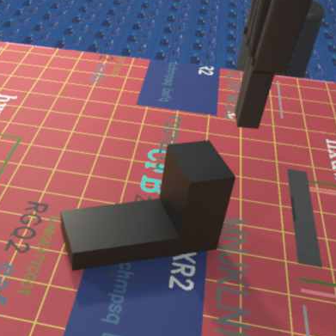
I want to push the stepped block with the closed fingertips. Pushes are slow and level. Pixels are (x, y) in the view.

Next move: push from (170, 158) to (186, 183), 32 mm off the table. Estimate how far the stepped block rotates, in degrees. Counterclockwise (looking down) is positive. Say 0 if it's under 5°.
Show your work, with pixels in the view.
In the view, it goes mostly down.
The center of mass is at (163, 211). Projected to the push's height, it's at (165, 198).
The push's line passes right of the center of mass.
Pushing down, right of the center of mass, turns it clockwise.
Answer: -20
